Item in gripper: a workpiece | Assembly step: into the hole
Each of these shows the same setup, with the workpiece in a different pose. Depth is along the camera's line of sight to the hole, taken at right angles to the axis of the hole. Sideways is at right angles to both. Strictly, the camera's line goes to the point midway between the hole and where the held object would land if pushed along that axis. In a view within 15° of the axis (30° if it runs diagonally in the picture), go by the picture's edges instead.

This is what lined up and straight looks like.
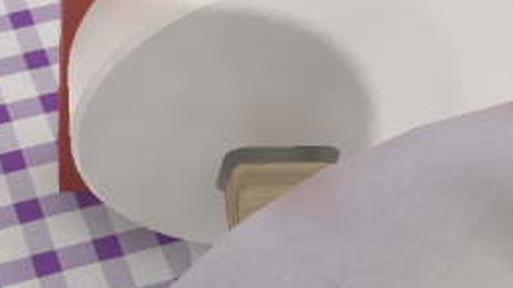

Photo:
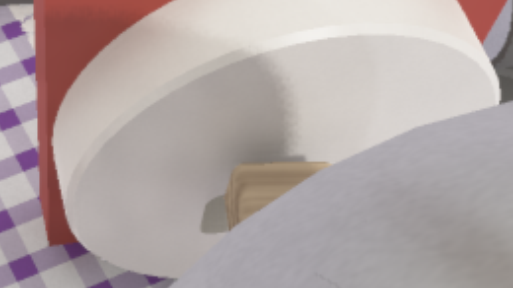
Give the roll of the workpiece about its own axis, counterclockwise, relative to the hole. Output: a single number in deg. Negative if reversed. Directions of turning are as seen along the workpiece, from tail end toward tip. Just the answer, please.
-0.8

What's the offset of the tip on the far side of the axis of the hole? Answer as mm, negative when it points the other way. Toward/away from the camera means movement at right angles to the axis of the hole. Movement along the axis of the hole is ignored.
-14.2

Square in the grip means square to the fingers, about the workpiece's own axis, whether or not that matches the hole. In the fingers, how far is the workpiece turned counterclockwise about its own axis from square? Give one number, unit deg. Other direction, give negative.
0.0

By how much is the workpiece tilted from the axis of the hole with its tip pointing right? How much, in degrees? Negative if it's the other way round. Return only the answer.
7.7

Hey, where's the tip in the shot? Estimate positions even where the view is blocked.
(277, 177)

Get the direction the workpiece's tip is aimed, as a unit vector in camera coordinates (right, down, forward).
[0.00, -0.85, 0.52]

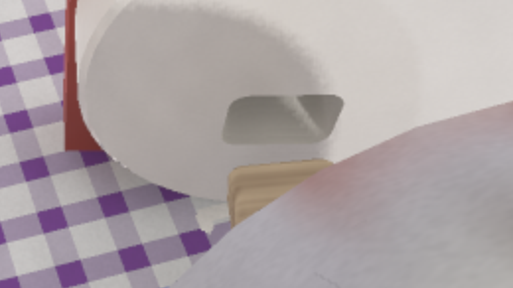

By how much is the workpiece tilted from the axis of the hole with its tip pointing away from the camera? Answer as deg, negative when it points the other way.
0.0

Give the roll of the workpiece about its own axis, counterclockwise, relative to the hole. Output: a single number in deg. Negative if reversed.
8.1

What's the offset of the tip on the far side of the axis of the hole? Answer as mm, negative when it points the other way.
2.5

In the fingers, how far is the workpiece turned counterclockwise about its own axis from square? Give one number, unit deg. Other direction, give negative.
8.1

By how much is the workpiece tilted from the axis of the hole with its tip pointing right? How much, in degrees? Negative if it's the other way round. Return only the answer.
0.0

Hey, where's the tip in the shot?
(278, 177)

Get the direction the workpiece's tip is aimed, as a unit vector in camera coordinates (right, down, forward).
[0.00, -0.85, 0.52]

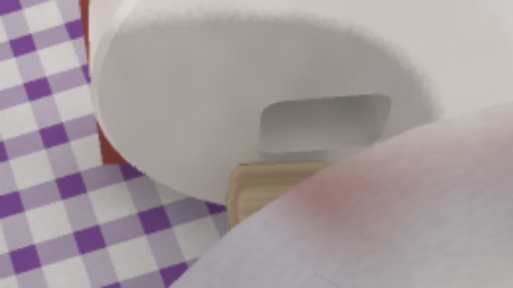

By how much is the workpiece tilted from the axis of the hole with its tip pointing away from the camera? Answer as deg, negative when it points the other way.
0.3

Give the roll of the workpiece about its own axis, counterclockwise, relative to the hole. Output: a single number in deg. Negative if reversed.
-5.5

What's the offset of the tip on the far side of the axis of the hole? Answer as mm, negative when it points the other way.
12.7

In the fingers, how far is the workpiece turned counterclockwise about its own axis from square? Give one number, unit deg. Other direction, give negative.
2.1

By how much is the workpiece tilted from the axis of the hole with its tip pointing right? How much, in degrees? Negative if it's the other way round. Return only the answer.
-1.4

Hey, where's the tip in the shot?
(277, 177)

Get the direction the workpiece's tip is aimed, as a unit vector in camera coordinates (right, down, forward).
[0.00, -0.85, 0.52]
